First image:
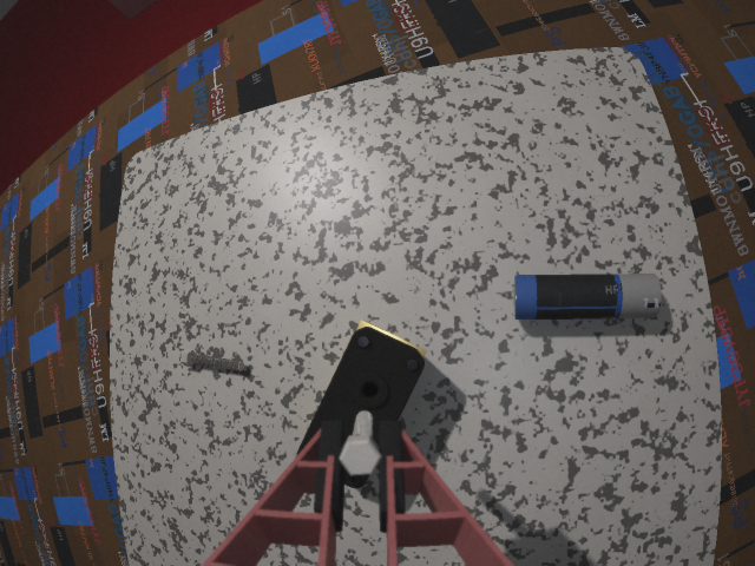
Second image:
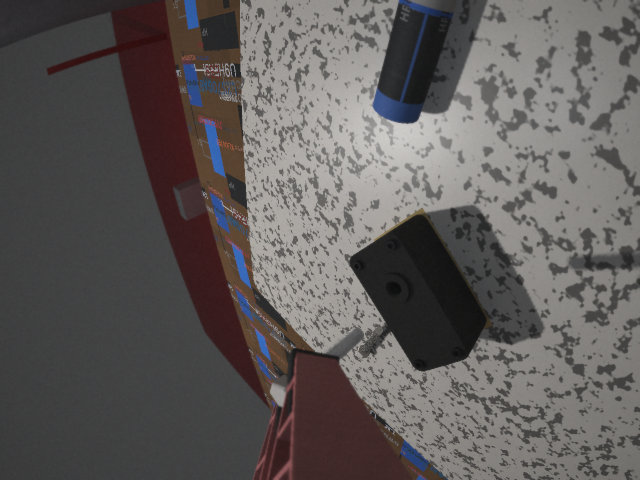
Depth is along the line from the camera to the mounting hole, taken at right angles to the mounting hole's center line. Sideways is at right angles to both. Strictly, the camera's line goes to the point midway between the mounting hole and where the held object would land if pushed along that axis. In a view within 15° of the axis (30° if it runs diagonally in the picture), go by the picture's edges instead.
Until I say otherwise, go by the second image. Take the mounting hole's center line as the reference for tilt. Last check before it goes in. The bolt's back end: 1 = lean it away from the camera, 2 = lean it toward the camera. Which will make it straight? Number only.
1
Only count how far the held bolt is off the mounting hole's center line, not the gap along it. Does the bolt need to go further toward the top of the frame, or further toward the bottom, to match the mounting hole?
Further toward the top
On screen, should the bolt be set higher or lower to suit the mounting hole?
higher
